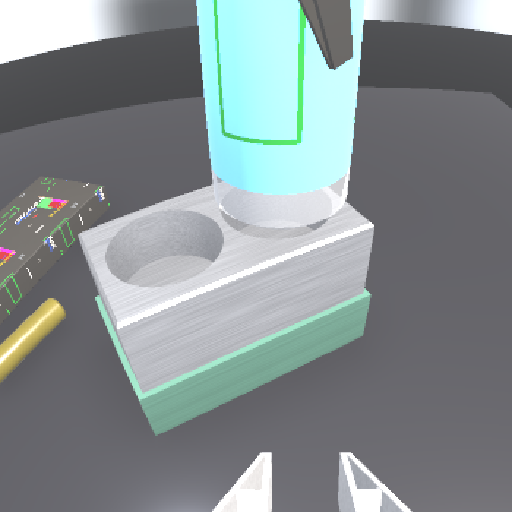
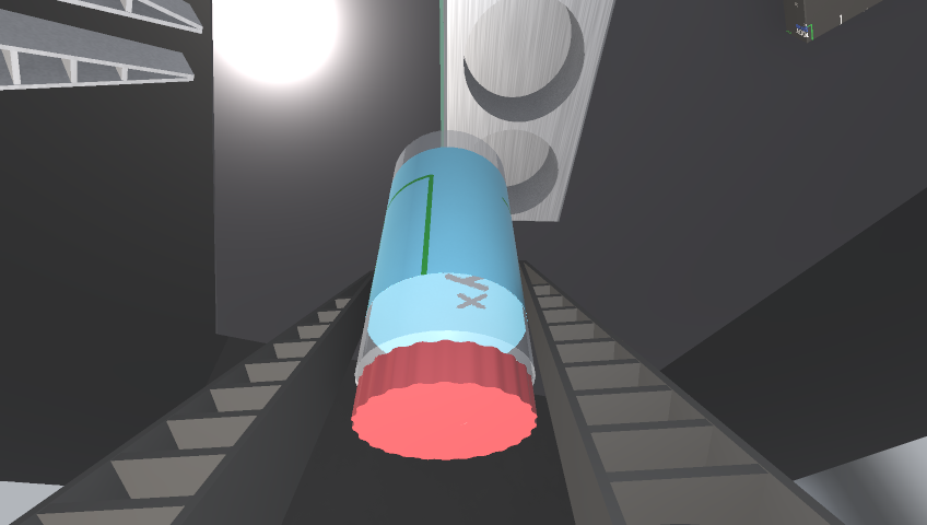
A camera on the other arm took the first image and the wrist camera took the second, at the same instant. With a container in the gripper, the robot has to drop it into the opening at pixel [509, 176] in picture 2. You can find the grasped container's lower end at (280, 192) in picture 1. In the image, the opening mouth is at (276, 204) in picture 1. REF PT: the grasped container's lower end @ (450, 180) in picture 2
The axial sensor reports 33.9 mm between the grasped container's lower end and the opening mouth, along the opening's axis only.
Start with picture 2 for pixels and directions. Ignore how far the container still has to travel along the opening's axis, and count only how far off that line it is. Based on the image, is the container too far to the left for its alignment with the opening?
Yes
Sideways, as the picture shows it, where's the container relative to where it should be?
Too far left
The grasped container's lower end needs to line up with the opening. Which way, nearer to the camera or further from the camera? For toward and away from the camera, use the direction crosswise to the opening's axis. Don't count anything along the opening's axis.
Further
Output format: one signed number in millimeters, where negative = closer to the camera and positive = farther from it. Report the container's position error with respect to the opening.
-23
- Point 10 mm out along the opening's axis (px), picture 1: (276, 188)
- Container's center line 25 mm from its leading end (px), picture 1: (280, 139)
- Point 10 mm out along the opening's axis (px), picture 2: (510, 185)
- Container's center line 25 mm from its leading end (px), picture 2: (449, 210)
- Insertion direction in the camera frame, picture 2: [-0.04, -0.72, 0.69]
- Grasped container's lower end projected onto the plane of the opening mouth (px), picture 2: (450, 146)
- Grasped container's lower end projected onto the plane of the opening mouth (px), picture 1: (280, 252)
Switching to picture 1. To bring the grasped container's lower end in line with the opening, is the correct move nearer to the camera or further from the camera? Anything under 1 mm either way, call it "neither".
Further
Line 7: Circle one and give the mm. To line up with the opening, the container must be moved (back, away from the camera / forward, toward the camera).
Back, away from the camera, 40 mm
